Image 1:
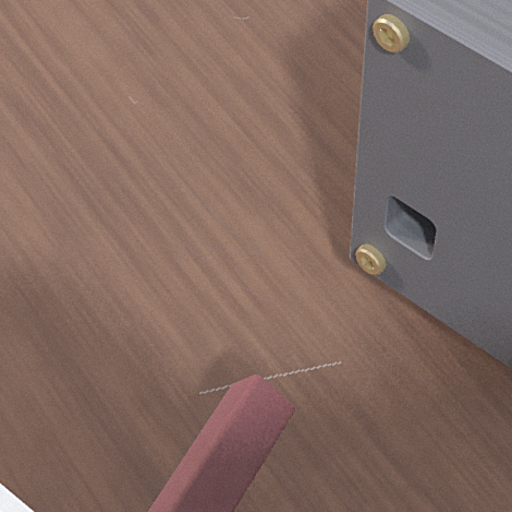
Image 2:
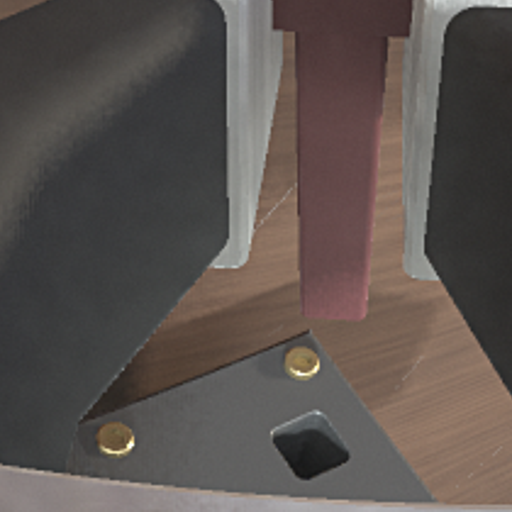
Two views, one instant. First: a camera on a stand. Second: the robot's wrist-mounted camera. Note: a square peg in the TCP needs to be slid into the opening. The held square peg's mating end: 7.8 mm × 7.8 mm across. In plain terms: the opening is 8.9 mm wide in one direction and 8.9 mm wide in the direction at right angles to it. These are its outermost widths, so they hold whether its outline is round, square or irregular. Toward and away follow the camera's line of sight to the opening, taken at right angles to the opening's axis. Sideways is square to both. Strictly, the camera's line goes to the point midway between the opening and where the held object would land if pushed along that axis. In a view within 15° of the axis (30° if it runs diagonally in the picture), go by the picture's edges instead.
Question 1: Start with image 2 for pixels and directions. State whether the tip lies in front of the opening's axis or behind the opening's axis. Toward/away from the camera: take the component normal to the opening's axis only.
behind
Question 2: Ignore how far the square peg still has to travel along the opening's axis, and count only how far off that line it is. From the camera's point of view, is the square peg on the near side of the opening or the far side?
The far side.
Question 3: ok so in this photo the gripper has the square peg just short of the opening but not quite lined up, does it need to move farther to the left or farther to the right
farther to the right
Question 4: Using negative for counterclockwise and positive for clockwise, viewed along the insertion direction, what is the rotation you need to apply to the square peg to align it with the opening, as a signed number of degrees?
-36°
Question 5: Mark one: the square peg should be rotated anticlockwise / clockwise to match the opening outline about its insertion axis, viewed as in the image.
anticlockwise
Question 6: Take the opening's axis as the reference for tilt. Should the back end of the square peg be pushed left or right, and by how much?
Right, 8°
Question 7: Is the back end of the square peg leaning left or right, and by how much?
Left, 8°
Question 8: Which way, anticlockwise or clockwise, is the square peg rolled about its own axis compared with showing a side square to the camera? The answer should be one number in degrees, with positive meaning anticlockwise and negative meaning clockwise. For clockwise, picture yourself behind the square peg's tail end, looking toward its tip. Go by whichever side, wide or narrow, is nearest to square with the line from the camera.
-2
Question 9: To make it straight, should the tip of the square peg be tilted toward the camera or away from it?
The tip should be tilted 11° toward the camera.
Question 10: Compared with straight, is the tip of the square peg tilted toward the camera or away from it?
The tip is tilted 11° away from the camera.
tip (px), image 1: [263, 397]
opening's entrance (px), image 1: [409, 228]
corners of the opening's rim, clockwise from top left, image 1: [388, 193], [436, 224], [430, 262], [384, 231]
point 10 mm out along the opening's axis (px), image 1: [367, 268]
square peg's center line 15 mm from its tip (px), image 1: [208, 483]
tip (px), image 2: [334, 290]
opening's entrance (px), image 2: [310, 445]
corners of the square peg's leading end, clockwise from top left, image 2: [304, 260], [368, 264], [366, 321], [299, 317]
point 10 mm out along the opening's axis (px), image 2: [323, 411]
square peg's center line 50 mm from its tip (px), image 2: [343, 10]
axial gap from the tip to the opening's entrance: 34.4 mm
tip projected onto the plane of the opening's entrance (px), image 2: [287, 426]
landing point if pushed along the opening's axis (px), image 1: [414, 250]
